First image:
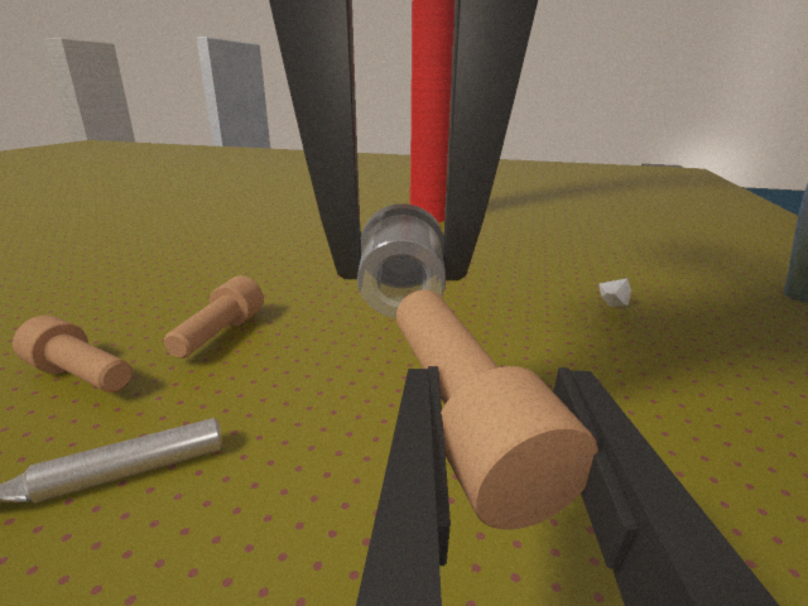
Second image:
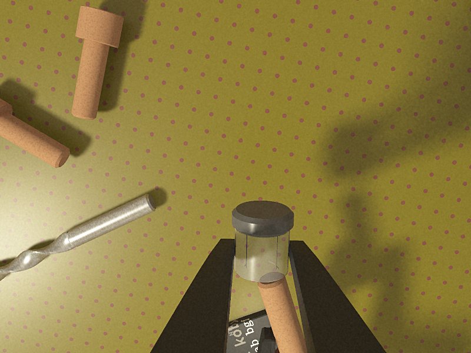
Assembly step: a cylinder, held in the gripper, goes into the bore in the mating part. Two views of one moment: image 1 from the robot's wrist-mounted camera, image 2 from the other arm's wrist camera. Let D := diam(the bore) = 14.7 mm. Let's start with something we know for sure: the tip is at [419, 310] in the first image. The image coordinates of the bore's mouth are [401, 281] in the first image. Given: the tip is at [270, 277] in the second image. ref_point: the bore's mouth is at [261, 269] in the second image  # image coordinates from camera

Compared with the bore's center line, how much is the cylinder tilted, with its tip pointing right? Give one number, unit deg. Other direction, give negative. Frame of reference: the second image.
-17.9

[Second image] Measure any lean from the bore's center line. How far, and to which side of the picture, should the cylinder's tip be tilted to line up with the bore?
17.9° to the right

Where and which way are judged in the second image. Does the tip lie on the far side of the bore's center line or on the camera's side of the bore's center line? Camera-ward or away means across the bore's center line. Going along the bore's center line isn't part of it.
Far side

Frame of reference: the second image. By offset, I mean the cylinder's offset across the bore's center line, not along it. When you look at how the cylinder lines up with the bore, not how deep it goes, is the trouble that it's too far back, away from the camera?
Yes

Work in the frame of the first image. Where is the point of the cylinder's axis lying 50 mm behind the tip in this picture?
[504, 432]

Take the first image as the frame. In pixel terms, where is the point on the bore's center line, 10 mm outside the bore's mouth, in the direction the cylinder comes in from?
[401, 297]

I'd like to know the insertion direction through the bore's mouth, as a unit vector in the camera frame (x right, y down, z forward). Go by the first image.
[0.01, -0.48, 0.88]

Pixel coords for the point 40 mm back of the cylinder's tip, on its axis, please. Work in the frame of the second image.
[292, 345]

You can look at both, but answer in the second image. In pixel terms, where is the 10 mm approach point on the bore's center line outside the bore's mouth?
[260, 287]

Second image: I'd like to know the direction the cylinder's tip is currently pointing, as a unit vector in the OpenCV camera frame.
[-0.29, -0.93, -0.22]

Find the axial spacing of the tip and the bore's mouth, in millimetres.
7 mm

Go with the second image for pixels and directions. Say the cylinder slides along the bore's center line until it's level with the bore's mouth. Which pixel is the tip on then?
[271, 264]

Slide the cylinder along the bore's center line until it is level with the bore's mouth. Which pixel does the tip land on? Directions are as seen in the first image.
[418, 298]
